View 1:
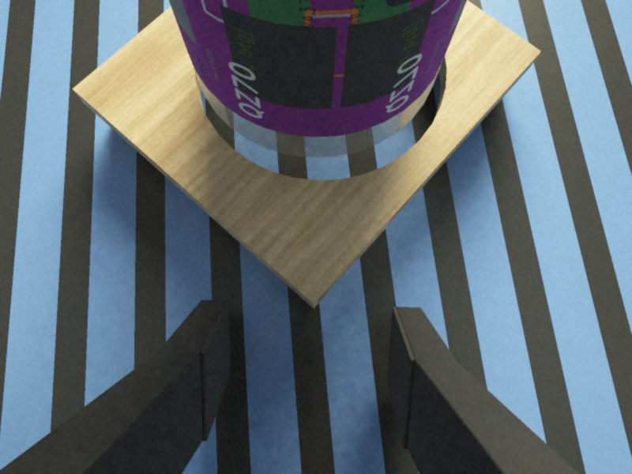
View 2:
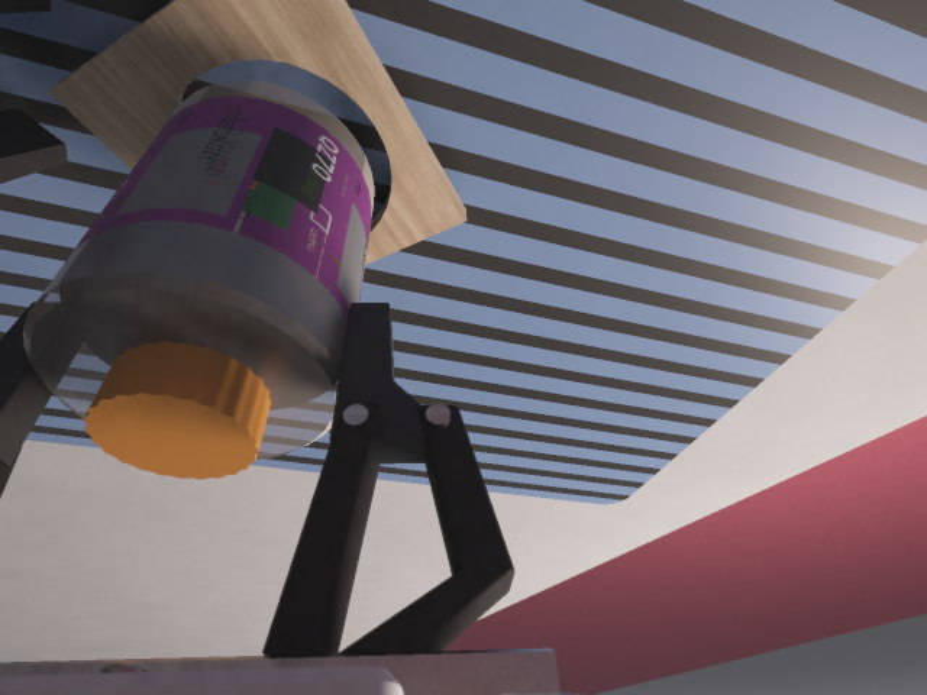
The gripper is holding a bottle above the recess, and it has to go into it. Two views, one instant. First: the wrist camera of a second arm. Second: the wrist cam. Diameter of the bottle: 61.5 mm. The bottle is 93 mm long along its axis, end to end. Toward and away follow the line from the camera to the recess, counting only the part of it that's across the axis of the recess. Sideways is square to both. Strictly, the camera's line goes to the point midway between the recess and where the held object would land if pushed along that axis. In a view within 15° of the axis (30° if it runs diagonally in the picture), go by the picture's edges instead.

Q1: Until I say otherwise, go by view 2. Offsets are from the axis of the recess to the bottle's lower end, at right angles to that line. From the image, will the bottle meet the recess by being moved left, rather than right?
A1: No

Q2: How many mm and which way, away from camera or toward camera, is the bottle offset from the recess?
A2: 1.1 mm toward the camera.

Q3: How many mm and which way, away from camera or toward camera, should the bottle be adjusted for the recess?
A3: 1.1 mm away from the camera.
